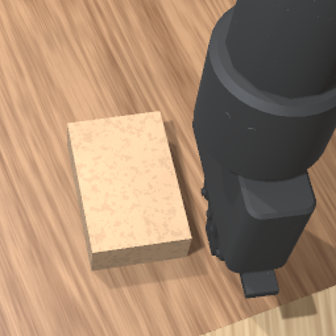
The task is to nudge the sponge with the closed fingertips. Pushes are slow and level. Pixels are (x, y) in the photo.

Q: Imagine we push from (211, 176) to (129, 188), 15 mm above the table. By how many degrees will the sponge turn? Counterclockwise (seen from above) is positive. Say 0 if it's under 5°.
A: 0
